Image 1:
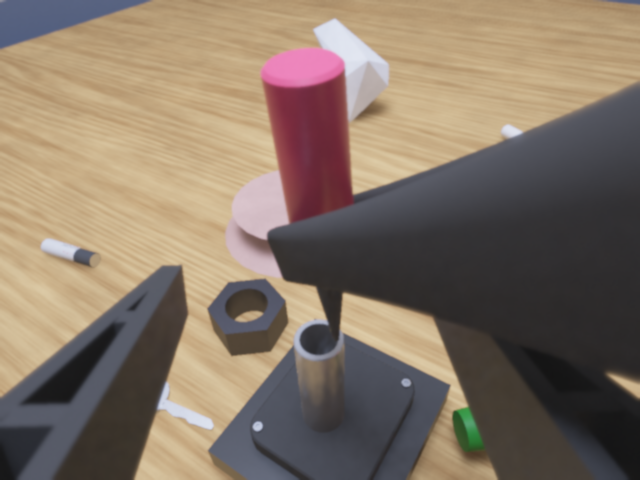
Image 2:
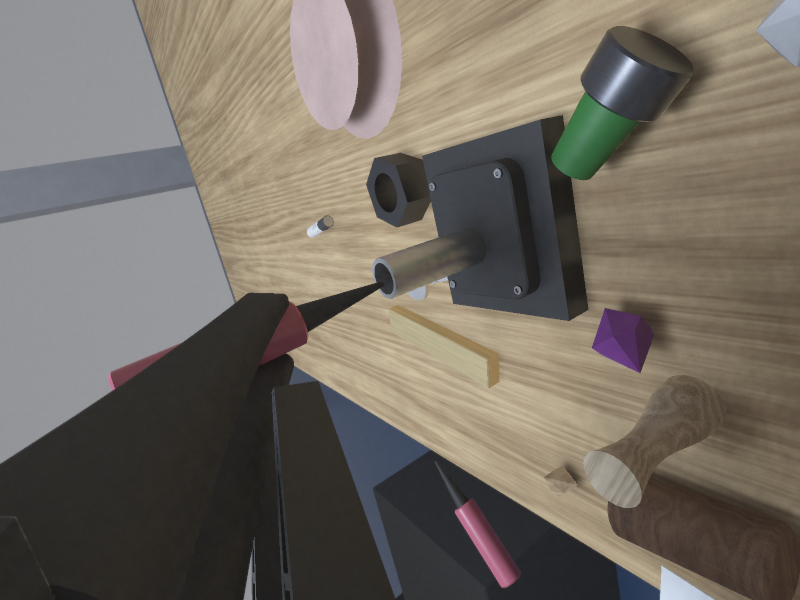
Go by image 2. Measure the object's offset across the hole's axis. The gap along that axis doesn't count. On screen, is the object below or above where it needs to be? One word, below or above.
below

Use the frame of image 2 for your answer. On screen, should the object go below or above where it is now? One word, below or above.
above

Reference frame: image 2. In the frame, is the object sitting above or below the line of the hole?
Below

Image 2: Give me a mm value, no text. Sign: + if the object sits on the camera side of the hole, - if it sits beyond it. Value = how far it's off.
7

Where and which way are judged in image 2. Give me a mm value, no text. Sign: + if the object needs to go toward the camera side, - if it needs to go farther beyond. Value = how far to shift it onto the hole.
-7

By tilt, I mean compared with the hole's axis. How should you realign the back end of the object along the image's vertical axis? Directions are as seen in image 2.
Tilt it up

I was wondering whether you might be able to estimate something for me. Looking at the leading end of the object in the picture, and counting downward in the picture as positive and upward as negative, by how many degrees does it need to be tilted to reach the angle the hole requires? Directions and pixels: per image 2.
+2.8°

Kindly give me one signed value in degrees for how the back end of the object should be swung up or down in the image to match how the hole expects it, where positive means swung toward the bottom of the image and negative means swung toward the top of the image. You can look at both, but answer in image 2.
-2.8°

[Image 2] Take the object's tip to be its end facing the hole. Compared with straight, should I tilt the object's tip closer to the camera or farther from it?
Farther from the camera.

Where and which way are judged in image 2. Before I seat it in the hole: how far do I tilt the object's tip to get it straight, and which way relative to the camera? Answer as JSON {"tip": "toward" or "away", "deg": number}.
{"tip": "away", "deg": 2.6}

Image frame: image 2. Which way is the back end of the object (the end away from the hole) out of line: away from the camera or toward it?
Away from the camera
